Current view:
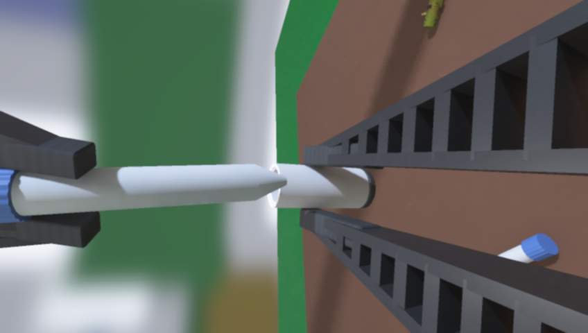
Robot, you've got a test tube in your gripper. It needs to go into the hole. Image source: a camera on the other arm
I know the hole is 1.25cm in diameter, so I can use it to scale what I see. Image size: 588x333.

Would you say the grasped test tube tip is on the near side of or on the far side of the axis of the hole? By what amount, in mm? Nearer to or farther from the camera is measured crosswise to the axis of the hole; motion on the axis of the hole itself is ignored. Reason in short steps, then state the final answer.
Tip at (285, 180), hole at (273, 185)
Gap along the axis ≈ 0.3 mm
Pushed straight in, it lands at (286, 180)
Its miss has a component of 13.1 px to the near side
Scale that way ≈ 0.89 px/mm
Offset = 13.1 / 0.89 = 14.7 mm
Answer: 14.7 mm to the near side
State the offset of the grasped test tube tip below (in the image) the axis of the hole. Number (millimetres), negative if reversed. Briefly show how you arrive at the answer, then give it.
Tip at (285, 180), hole at (273, 185)
Gap along the axis ≈ 0.3 mm
Pushed straight in, it lands at (286, 180)
Its miss has a component of 4.9 px toward the top of the picture
Scale that way ≈ 2.8 px/mm
Offset = 4.9 / 2.8 = 1.8 mm
Answer: -1.8
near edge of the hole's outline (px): (278, 185)
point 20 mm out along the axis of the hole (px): (219, 183)
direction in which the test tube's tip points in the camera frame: [0.95, -0.02, 0.31]
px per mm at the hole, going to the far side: 0.8
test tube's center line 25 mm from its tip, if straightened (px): (208, 177)
